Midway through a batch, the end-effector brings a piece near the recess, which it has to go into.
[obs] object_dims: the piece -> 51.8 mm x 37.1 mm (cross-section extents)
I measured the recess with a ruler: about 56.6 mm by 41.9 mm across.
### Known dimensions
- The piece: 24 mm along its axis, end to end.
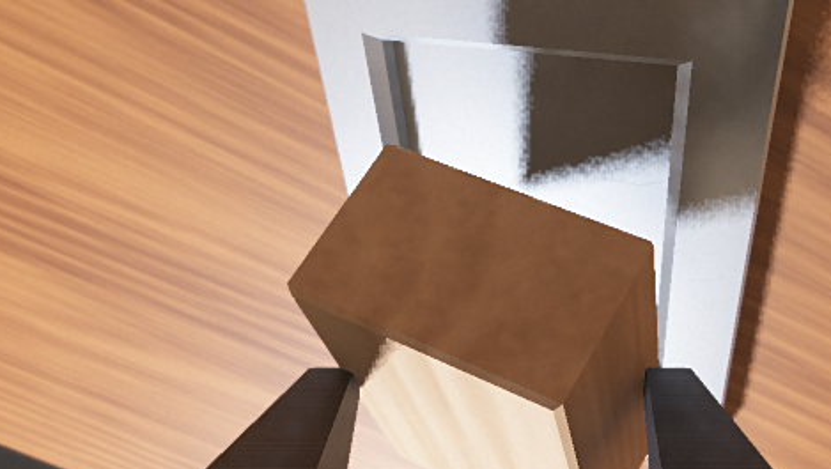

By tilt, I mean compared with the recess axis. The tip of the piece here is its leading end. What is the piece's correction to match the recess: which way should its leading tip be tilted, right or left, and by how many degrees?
Left, 13 degrees
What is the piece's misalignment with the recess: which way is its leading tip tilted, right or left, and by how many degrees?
Right, 13 degrees
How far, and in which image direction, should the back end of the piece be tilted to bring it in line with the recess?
13° to the right
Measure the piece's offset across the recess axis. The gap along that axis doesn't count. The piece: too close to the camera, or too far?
Too close
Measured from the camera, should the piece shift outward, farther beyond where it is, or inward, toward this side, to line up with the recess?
Outward
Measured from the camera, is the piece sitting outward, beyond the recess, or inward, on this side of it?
Inward
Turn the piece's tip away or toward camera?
away
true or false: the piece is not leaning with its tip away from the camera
true
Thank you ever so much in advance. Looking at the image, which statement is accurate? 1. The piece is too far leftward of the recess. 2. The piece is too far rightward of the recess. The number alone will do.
2
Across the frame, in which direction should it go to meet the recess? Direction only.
left
